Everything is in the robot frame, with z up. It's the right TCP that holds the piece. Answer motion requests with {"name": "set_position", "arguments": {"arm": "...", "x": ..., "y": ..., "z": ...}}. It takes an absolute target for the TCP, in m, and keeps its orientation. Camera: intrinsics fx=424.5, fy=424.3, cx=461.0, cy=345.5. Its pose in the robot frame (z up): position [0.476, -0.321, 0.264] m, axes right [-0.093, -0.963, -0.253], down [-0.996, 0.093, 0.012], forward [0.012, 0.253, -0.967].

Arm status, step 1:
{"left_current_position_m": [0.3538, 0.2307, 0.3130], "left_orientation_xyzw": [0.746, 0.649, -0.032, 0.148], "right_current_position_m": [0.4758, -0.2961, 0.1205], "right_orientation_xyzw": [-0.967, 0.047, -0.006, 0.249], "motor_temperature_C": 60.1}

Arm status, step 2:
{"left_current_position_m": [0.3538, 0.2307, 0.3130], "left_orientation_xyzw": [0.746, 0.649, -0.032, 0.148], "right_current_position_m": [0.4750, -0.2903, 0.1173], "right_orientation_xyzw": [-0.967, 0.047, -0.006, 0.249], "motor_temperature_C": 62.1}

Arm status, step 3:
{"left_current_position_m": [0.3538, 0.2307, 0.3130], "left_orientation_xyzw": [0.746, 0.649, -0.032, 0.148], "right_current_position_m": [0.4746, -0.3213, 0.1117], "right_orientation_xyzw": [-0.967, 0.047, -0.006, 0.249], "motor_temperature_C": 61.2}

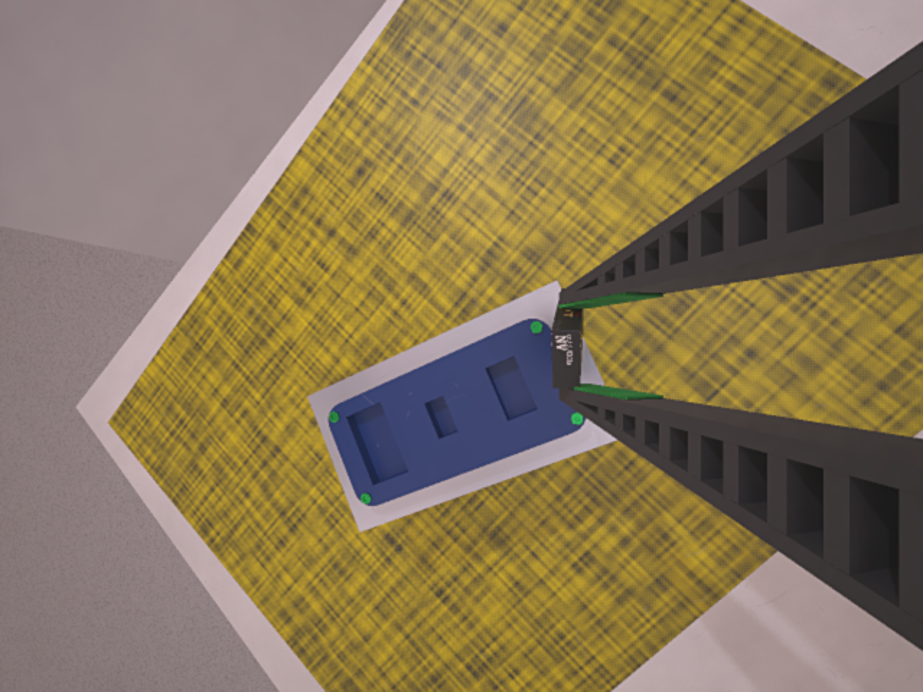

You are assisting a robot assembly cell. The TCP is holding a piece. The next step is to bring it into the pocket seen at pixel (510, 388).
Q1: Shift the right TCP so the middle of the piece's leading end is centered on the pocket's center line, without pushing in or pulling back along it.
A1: {"name": "set_position", "arguments": {"arm": "right", "x": 0.4433, "y": -0.2907, "z": 0.1117}}

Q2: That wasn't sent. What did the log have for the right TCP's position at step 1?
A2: [0.4758, -0.2961, 0.1205]
